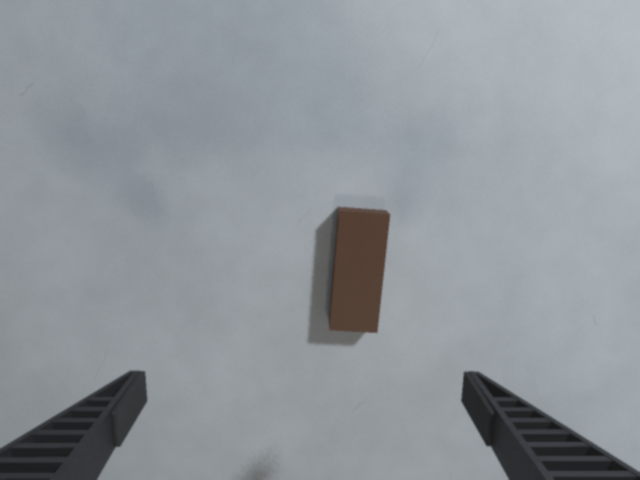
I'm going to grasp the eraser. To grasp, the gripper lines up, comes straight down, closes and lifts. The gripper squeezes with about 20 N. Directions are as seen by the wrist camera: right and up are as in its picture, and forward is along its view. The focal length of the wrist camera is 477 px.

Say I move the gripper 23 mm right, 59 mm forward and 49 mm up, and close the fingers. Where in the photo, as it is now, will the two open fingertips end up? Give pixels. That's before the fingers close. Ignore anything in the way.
(256, 219) and (474, 221)

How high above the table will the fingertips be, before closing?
7 mm

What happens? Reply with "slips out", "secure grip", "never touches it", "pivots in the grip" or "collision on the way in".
secure grip

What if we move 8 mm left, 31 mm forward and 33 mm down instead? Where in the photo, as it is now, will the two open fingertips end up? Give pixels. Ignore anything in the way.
(157, 452) and (413, 452)

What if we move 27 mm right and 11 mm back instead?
(234, 399) and (575, 399)

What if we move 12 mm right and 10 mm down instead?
(188, 423) and (503, 422)

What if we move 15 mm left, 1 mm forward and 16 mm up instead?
(92, 328) and (407, 329)

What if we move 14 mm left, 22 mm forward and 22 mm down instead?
(129, 432) and (401, 431)

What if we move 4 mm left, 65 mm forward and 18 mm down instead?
(193, 381) and (405, 382)

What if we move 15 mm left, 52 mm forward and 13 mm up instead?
(156, 312) and (384, 313)
